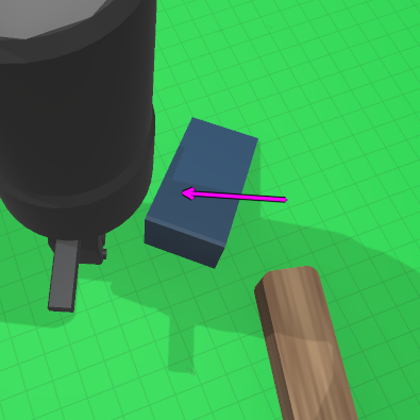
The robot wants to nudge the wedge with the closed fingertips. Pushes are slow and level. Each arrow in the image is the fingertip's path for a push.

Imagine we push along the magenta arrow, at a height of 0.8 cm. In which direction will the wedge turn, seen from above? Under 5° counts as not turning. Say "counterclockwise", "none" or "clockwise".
counterclockwise
